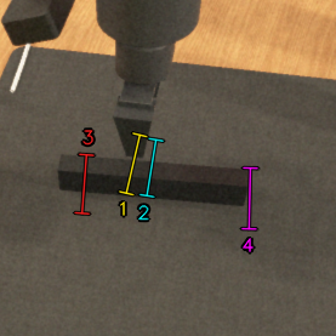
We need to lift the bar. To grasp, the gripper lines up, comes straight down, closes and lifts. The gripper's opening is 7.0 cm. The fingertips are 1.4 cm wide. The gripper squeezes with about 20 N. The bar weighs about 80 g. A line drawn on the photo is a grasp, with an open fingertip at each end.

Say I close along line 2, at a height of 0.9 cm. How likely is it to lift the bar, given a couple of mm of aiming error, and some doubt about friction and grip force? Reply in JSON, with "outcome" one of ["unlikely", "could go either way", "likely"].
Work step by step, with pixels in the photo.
Open fingertips: (146, 195) and (156, 139)
Way in: clear.
The fingers overlap it by 1.8 cm from their tips.
Width at the pads: 1.9 cm
Once gripped, the pads press on it head-on.
Weight: about 80 g
Center of mass: (151, 179), 0.2 cm horizontally from the middle of where it's gripped
The pads can hold that.
Answer: {"outcome": "likely"}
